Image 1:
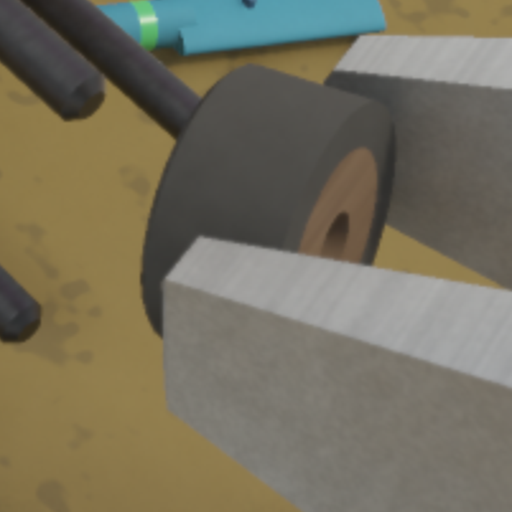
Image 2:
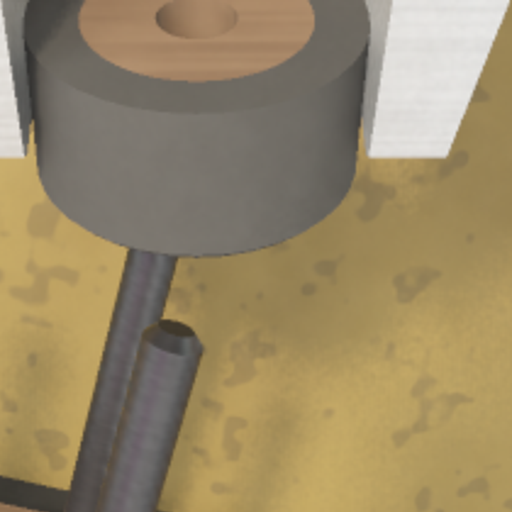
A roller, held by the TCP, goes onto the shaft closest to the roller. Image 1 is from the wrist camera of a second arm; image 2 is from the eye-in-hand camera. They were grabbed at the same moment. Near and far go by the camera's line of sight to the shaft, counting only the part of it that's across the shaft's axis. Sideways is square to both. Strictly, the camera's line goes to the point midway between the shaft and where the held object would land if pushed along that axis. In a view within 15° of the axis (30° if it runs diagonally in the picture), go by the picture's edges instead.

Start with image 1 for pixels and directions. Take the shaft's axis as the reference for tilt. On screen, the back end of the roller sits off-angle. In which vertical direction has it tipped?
Up

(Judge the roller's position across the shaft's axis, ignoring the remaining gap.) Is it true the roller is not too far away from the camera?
No
